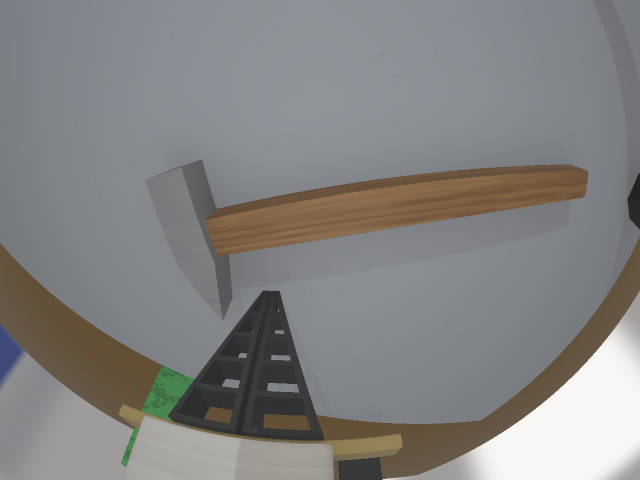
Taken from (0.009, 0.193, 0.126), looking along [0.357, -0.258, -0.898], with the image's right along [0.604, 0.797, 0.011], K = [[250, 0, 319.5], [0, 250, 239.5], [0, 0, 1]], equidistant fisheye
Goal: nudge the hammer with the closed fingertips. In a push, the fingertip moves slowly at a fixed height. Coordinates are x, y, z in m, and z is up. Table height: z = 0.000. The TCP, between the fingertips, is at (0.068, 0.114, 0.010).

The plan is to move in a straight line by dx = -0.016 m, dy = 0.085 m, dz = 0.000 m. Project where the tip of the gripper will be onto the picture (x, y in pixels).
(381, 190)

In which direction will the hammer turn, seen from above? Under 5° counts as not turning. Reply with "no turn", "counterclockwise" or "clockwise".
counterclockwise
